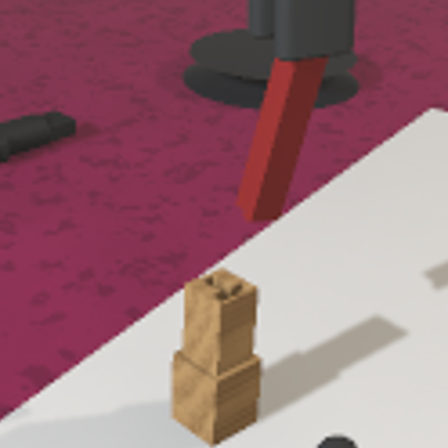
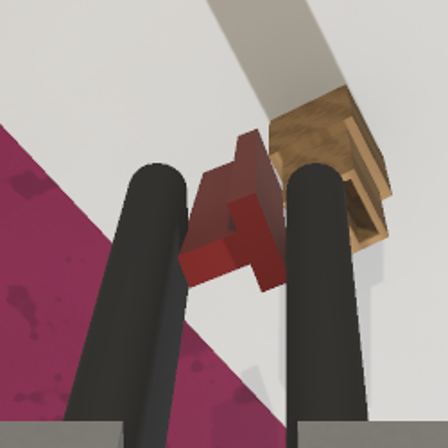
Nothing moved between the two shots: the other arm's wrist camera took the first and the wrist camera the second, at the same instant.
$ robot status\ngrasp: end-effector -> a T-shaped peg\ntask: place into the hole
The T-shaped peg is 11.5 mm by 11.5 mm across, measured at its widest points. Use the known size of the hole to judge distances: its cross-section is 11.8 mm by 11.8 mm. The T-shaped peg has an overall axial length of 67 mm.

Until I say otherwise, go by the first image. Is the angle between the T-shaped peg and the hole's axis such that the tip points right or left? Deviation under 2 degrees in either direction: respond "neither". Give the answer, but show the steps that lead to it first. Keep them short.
Tip at [252, 212]
30 mm back along its center line: [280, 115]
If it were straight, that would be at [260, 114]
The difference has a component of 20.2 px right
At about 3.65 px/mm, that's 20.2 / 3.65 = 5.5 mm
Its back end leans asin(5.5 / 30) = 11° that way, so its tip points left
Answer: Left
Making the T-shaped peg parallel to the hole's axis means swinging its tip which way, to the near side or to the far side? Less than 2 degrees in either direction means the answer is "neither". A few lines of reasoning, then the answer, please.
If it were straight, the T-shaped peg would be seen about 64° from end-on
It's seen about 68° from end-on
Its back end leans 68 - 64 = 4° to the far side, so its tip points to the near side
Answer: Far side
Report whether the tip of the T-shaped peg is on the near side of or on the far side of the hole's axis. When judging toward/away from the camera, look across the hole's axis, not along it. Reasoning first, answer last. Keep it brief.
The first image: tip at [252, 212], hole at [221, 285]
The second image: tip at [238, 171], hole at [335, 220]
Let g be the gap along the axis, d the offset away from the first image's camera, and s the offset to the right in the first image
s ≈ 7.3 mm
In the first image it looks 21.9 mm out along the axis: 0.86 g + 0.51 d - 0.01 s = 21.9
In the second image it looks -15.5 mm across the axis (right is positive): -0.9 d + 0.44 s = -15.5
Solving: g = 13.2 mm, d = 20.8 mm
Answer: Far side
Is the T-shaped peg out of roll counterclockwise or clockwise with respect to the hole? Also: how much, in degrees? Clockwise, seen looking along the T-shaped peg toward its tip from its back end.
5 degrees clockwise
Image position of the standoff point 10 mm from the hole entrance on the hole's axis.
[223, 254]
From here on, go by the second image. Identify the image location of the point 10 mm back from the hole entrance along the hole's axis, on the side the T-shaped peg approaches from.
[338, 241]
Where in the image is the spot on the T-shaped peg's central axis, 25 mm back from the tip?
[235, 196]
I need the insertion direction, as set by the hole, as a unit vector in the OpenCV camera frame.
[-0.01, -0.19, 0.98]
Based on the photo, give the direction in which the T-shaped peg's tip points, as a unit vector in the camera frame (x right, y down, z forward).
[-0.02, 0.00, 1.00]
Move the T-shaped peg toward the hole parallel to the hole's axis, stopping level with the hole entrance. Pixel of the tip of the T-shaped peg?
[240, 147]
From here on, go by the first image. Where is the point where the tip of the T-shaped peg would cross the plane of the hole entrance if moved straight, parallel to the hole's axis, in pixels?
[249, 252]
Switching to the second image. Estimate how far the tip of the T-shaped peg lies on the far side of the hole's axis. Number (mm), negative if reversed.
-14.3
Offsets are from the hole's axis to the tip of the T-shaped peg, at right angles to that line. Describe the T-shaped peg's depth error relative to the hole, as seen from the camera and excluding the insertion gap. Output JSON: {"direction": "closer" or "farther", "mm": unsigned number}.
{"direction": "closer", "mm": 14.3}
